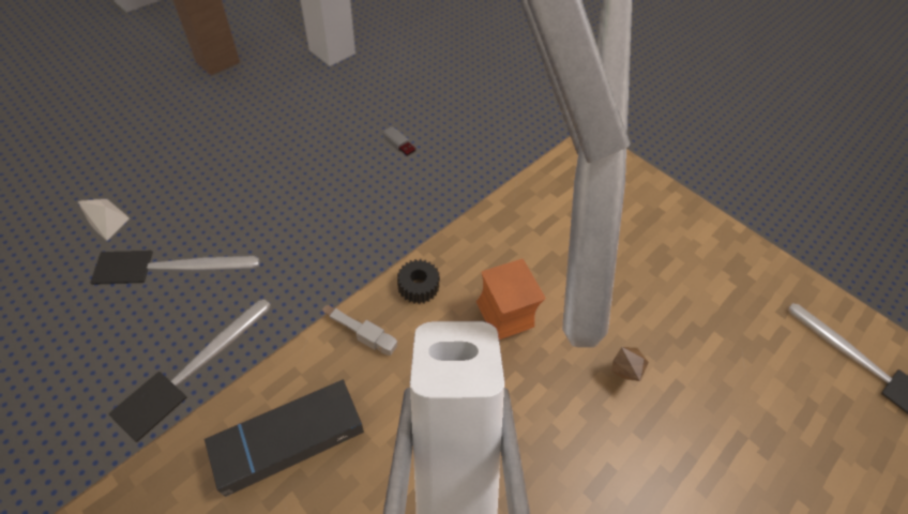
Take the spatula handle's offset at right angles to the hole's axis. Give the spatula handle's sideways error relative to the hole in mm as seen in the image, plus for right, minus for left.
+33.6 mm
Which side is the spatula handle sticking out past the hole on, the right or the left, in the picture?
right
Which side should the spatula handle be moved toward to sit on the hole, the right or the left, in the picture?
left
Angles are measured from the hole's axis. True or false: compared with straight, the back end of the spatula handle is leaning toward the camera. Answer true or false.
false
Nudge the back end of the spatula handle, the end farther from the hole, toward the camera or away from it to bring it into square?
Toward the camera
